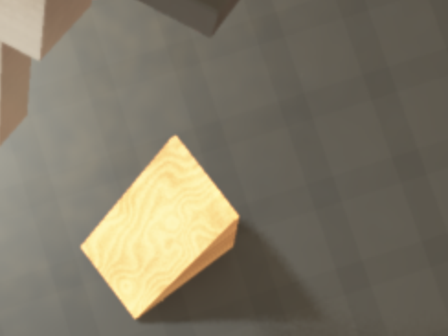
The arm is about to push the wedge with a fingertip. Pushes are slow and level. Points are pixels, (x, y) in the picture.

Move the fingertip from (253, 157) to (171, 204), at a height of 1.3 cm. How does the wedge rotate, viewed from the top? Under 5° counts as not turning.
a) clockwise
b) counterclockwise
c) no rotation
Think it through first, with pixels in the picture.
In the picture, it goes mostly left.
The center of mass is at (170, 226).
The push's line passes above the center of mass.
Pushing left, above the center of mass, turns it counterclockwise.
Answer: b
